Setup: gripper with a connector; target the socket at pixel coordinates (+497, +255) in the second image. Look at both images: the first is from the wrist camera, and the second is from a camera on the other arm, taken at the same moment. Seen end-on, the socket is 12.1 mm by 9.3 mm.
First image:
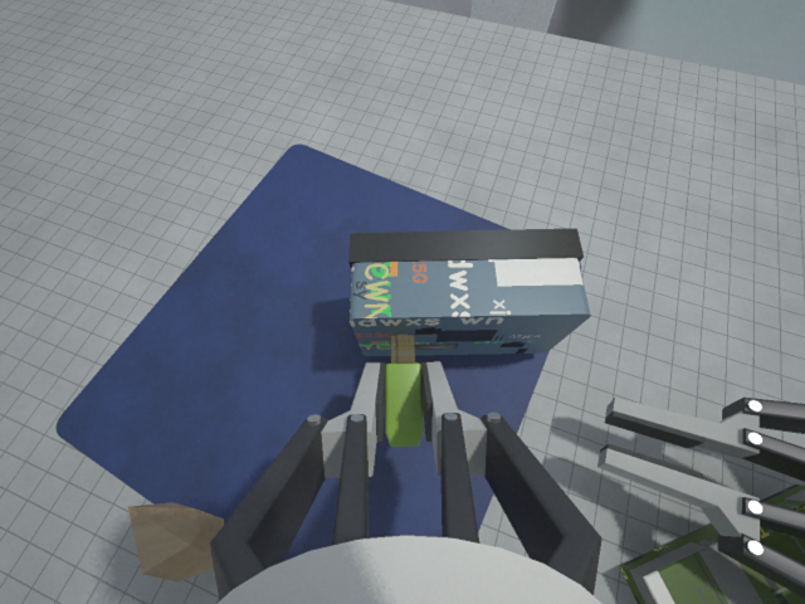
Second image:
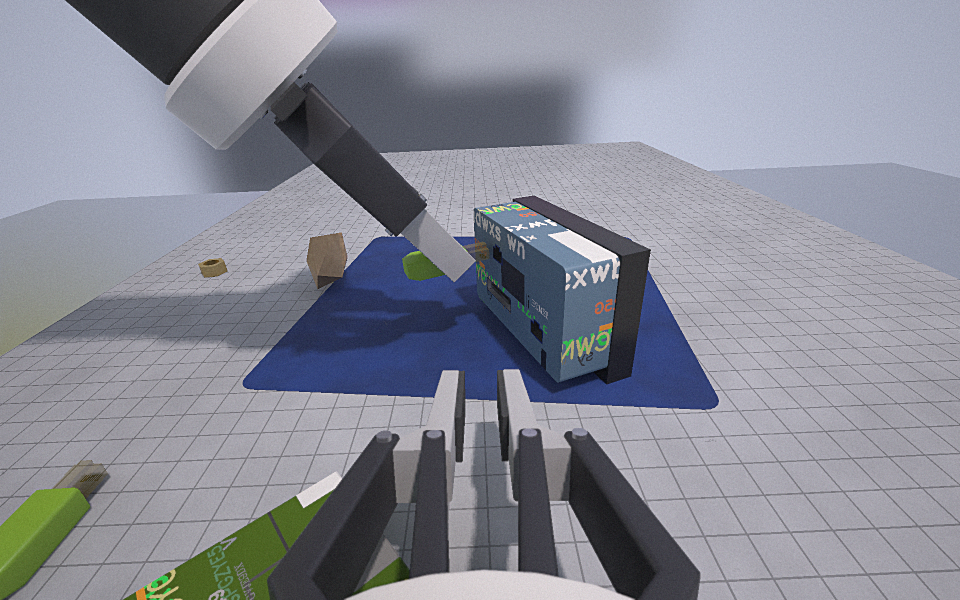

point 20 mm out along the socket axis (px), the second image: [466, 261]
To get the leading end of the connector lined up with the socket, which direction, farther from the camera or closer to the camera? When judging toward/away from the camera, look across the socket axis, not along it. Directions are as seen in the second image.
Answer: closer
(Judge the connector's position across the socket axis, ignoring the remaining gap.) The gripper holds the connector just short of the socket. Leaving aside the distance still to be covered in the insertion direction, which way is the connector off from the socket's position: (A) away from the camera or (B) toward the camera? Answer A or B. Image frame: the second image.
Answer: A
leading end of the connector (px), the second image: [485, 250]
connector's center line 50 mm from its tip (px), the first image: [404, 441]
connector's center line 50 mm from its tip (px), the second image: [409, 267]
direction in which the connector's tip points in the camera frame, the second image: [0.92, -0.24, 0.31]
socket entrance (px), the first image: [428, 331]
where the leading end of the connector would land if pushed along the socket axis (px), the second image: [489, 250]
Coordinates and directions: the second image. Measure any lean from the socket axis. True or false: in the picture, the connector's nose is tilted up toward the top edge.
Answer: True
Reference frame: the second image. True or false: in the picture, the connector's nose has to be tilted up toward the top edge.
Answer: False
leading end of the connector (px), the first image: [402, 337]
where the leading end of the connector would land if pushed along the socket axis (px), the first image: [402, 332]
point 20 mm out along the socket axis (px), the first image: [429, 370]
